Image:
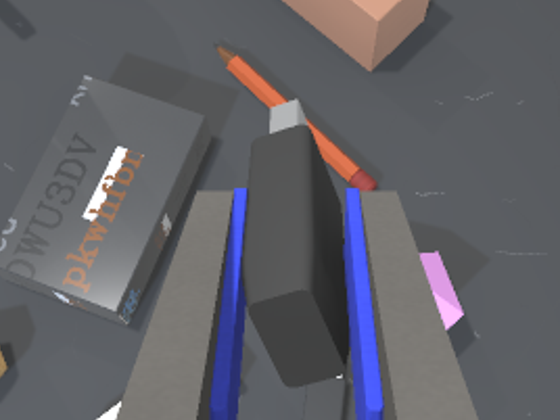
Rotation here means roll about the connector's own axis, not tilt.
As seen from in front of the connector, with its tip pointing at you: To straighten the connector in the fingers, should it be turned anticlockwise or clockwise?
anticlockwise
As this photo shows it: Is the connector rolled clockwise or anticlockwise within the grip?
anticlockwise
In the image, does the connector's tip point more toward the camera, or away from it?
away
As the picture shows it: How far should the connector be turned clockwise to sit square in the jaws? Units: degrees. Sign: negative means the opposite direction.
+19.9
